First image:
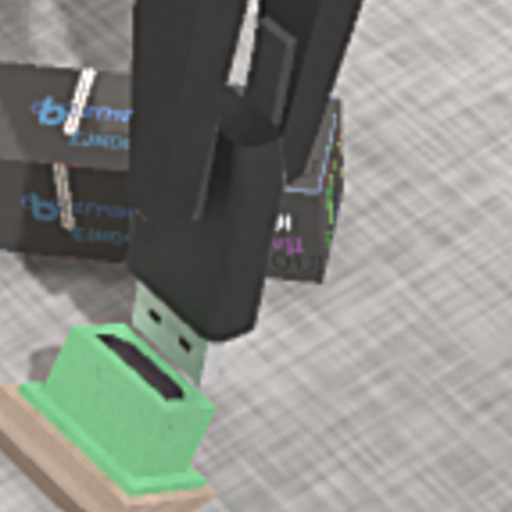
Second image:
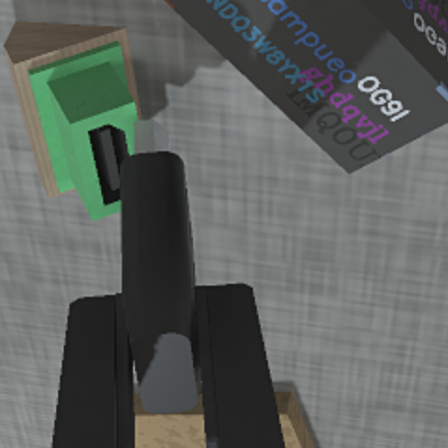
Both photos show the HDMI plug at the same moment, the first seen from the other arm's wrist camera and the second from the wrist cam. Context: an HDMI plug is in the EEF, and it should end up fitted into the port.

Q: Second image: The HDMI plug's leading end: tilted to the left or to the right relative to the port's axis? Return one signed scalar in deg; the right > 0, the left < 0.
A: 20
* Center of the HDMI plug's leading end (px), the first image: (179, 350)
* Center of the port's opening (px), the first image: (144, 366)
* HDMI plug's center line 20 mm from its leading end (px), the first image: (202, 226)
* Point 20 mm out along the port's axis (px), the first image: (207, 231)
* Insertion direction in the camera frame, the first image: [-0.42, 0.81, 0.40]
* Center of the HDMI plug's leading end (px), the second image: (155, 156)
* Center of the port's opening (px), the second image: (113, 163)
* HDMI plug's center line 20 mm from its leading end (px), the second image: (160, 263)
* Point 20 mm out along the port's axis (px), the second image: (166, 257)
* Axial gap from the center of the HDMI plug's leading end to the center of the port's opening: 2 mm
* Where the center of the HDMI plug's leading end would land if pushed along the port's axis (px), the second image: (150, 148)
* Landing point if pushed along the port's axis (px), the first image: (173, 362)
